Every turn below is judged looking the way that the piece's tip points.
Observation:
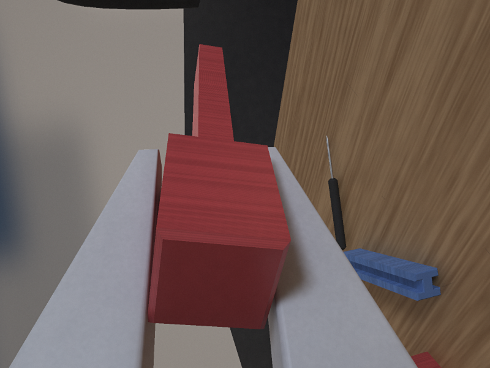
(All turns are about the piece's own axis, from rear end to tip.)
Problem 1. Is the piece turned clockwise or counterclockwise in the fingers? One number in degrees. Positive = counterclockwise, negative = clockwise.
-9
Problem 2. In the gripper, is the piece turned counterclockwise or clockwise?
Clockwise
